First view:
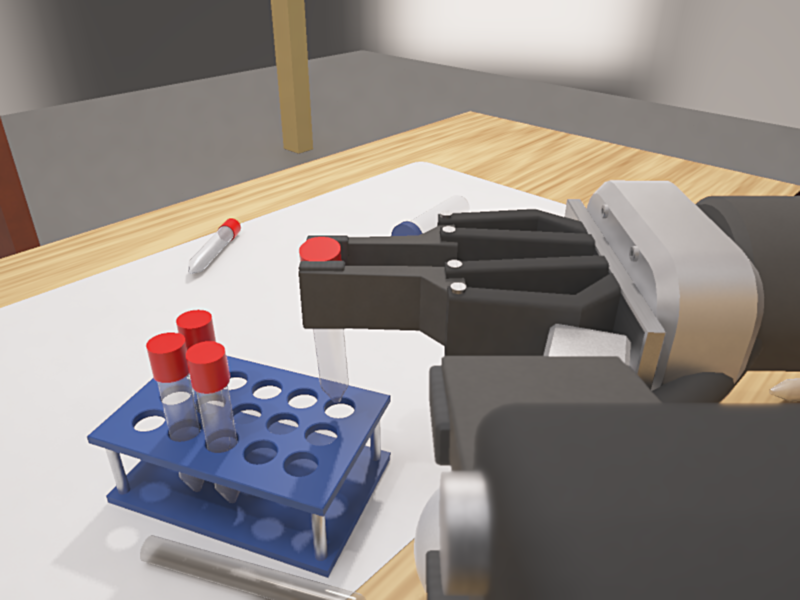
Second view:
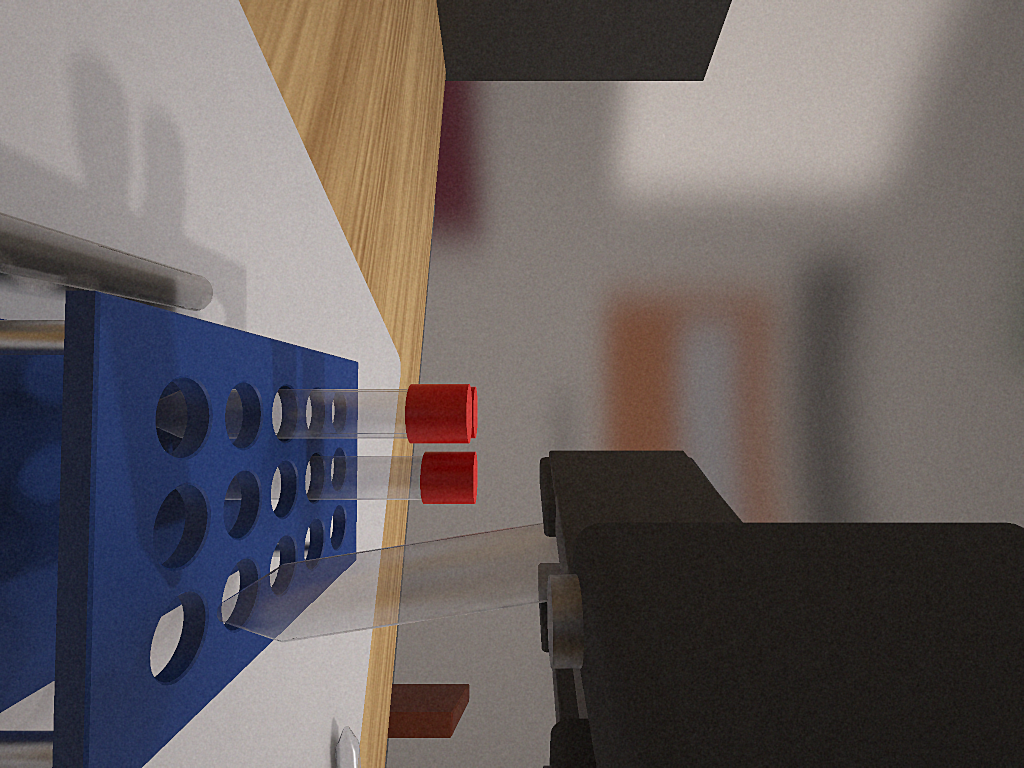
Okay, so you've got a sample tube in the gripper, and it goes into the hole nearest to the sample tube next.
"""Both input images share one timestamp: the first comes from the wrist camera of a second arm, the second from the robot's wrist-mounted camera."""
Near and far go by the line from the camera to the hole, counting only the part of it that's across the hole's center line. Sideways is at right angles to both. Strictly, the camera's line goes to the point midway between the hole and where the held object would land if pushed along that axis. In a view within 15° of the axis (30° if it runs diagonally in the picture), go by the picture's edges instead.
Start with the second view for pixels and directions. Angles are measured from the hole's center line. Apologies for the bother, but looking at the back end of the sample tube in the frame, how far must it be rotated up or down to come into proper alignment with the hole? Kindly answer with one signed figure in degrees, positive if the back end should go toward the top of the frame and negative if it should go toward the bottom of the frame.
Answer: -8°

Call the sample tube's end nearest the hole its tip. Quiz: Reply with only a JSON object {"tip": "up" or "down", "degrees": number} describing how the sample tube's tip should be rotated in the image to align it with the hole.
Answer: {"tip": "up", "degrees": 8}

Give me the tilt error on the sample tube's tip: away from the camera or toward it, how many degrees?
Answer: Away from the camera, 6°

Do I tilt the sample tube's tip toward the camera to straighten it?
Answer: Yes.

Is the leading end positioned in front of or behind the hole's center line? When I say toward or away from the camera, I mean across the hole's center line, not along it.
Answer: in front
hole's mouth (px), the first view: (339, 406)
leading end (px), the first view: (336, 400)
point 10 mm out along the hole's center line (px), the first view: (338, 388)
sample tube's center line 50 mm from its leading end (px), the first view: (326, 312)
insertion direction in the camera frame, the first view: [-0.01, 0.86, 0.52]
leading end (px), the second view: (222, 611)
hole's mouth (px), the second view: (182, 635)
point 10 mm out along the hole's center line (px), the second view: (242, 635)
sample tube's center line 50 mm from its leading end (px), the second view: (523, 564)
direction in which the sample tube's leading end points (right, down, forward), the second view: [-0.99, 0.17, 0.03]
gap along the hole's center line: 7 mm
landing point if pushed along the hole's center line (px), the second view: (178, 611)
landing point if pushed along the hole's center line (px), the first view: (337, 413)
